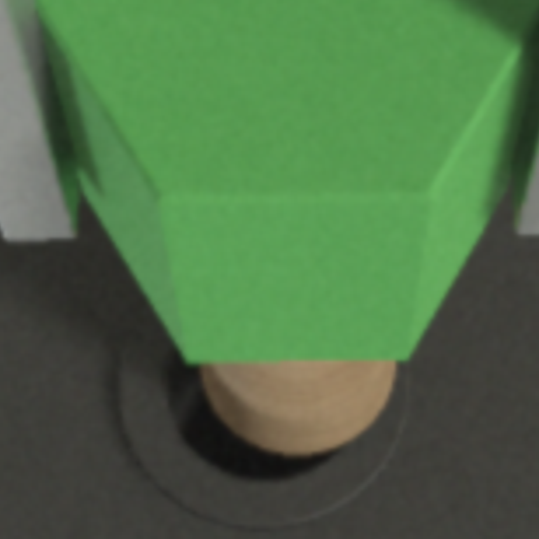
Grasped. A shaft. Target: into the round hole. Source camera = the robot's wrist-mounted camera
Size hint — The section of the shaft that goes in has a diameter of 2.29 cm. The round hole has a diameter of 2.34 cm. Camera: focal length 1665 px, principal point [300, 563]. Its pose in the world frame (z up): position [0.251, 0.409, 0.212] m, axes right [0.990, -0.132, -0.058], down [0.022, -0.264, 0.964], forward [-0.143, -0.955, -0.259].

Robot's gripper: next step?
Move the shaft 4.3 mm to the left and 1.5 mm toward the viewer. Then push it straight in.
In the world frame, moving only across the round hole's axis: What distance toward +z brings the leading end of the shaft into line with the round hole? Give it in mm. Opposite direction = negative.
1.9
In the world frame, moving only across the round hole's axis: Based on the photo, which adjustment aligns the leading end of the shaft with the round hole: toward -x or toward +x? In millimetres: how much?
4.1 mm -x
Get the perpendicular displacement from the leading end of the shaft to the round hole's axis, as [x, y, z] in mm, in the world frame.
[-4.1, 0.5, 1.9]
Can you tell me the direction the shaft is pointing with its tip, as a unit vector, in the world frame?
[-0.13, -0.99, -0.01]
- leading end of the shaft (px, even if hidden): [298, 367]
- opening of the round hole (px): [263, 385]
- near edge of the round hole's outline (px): [266, 477]
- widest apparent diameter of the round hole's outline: 194 px
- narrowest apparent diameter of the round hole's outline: 181 px
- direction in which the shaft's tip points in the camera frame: [0.00, 0.25, 0.97]
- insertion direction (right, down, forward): [0.00, 0.26, 0.97]
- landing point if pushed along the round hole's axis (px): [298, 372]
